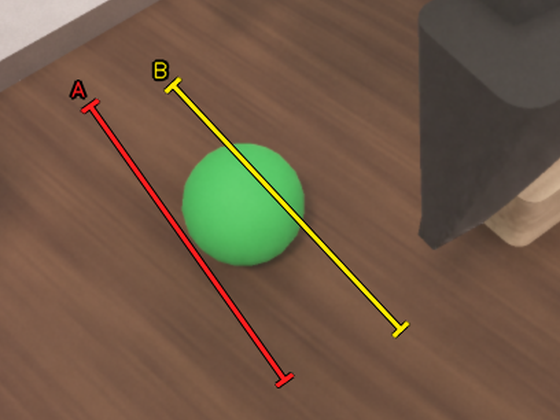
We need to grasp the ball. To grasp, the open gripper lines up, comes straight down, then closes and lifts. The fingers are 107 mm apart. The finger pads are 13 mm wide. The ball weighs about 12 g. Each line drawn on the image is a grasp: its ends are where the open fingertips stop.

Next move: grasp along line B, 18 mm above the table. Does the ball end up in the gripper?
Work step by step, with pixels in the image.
Open fingertips: [172, 85] and [400, 329]
Way in: clear.
The fingers overlap it by 16 mm from their tips.
Width at the pads: 33 mm
Once gripped, the pads press on it about 15° from head-on.
Weight: about 12 g
Center of mass: [243, 204], 9 mm horizontally from the middle of where it's gripped
The pads can hold that.
Answer: Yes
